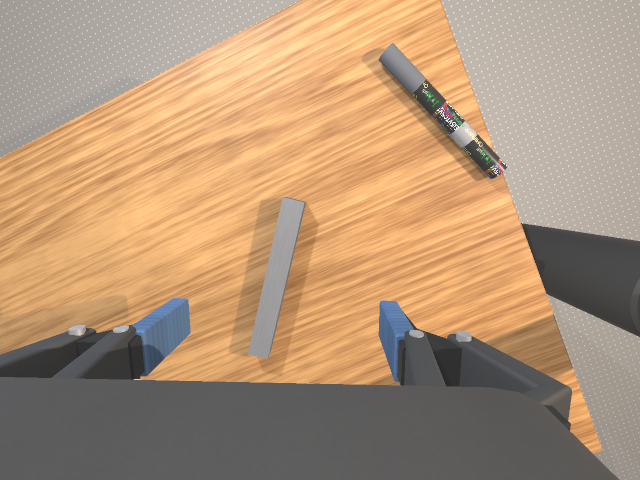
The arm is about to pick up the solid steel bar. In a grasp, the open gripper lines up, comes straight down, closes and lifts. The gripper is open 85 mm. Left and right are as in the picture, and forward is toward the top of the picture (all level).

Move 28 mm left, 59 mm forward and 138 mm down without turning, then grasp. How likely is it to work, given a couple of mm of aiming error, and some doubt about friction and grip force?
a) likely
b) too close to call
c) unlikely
c

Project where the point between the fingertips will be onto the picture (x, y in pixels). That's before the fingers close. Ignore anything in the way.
(274, 188)

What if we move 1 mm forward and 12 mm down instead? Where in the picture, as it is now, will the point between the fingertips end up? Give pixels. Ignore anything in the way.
(287, 306)

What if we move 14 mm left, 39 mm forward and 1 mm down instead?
(250, 230)

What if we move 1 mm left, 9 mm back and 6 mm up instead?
(279, 343)

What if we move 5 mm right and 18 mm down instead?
(298, 303)
